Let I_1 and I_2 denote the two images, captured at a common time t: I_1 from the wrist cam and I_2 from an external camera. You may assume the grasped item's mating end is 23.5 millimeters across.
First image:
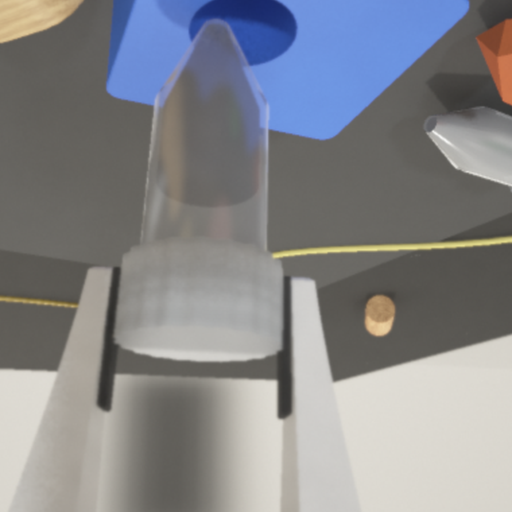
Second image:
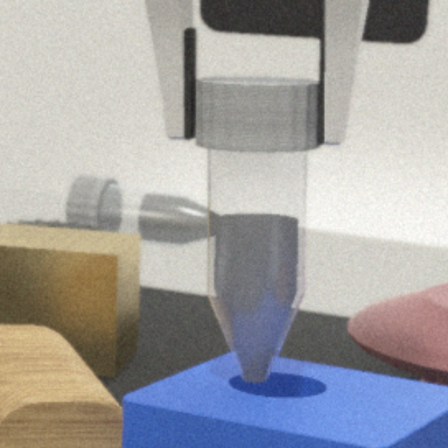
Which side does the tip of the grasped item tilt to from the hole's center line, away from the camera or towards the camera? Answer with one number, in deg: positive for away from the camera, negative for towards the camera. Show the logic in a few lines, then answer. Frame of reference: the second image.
If it were straight, the grasped item would be seen about 76° from end-on
It's seen about 77° from end-on
Its back end leans 77 - 76 = 1° away from the camera, so its tip points towards the camera
Final answer: -1
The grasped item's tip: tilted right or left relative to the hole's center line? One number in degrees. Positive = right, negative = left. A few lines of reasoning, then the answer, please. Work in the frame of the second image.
Tip at (254, 379)
50 mm back along its center line: (257, 170)
If it were straight, that would be at (266, 171)
The difference has a component of 8.9 px left
At about 4.26 px/mm, that's 8.9 / 4.26 = 2.1 mm
Its back end leans asin(2.1 / 50) = 2° that way, so its tip points right
Final answer: 2
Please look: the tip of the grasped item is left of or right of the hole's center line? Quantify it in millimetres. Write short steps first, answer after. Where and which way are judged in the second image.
Tip at (254, 379), hole at (277, 384)
Gap along the axis ≈ 0.3 mm
Pushed straight in, it lands at (254, 381)
Its miss has a component of 23.5 px left
Scale that way ≈ 4.08 px/mm
Offset = 23.5 / 4.08 = 5.8 mm
Final answer: left, 5.8 mm
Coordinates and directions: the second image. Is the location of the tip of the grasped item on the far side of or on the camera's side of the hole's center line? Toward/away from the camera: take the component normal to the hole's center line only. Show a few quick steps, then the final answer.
The second image: tip at (254, 379), hole at (277, 384)
The first image: tip at (216, 28), hole at (243, 32)
Let g be the gap along the axis, d the offset away from the second image's camera, and s the offset to the right in the second image
s ≈ -5.8 mm
In the second image it looks 0.8 mm out along the axis: 0.97 g + 0.25 d = 0.8
In the first image it looks -1.1 mm out along the axis: 0.77 g - 0.64 d - 0.02 s = -1.1
Solving: g = 0.3 mm, d = 2.2 mm
Final answer: far side
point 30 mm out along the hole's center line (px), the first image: (245, 150)
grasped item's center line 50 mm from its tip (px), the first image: (204, 238)
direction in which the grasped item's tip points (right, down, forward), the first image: [0.04, -0.92, 0.39]
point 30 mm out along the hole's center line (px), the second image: (285, 261)
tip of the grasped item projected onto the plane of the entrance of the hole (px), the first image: (216, 27)
